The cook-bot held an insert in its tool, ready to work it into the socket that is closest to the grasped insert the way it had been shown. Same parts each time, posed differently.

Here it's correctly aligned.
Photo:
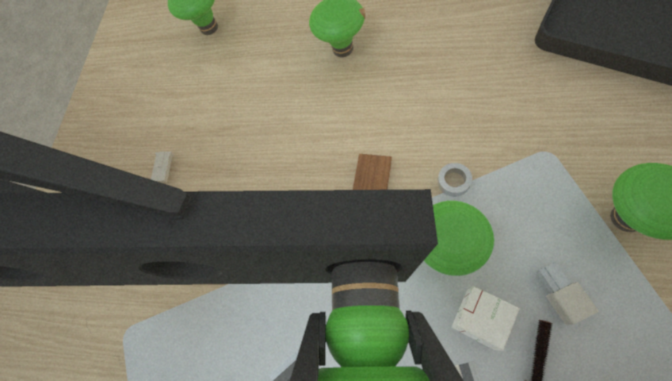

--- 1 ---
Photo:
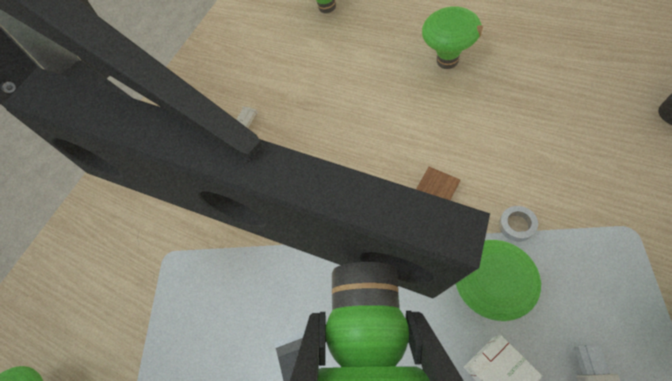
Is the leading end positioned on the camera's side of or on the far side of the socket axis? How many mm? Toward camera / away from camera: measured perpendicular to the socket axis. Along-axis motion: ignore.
0.3 mm to the far side
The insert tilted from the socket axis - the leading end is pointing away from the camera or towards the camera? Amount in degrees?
1 degree towards
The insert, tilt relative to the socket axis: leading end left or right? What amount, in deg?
21 degrees left
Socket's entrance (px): (396, 268)
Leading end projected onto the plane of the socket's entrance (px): (367, 259)

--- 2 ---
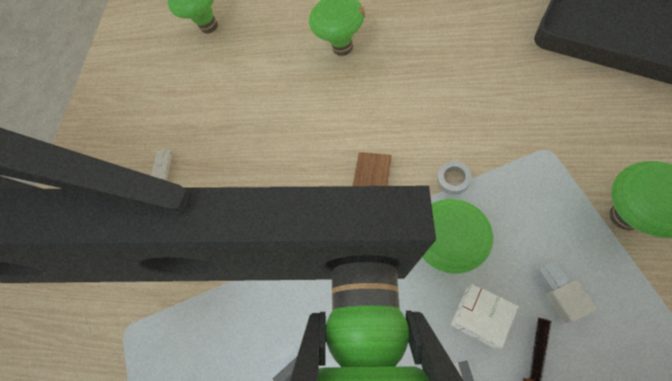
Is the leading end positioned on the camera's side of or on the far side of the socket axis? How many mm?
0.0 mm
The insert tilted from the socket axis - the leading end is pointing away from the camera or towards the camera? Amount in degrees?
0 degrees
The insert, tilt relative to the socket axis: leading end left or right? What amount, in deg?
0 degrees
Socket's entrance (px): (362, 265)
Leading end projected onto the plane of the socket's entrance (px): (363, 265)

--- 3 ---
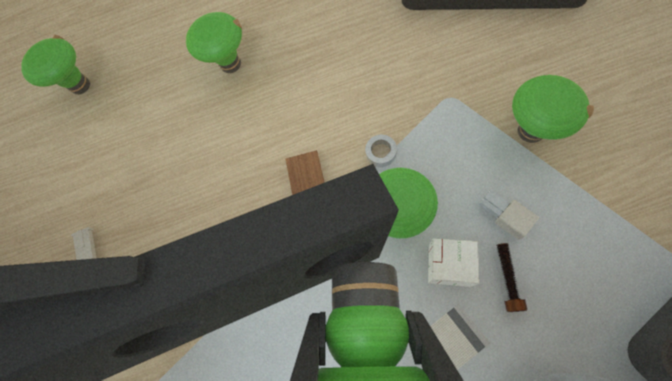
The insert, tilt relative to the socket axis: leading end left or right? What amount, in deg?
23 degrees right
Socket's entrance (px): (339, 260)
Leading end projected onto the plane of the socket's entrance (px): (356, 253)
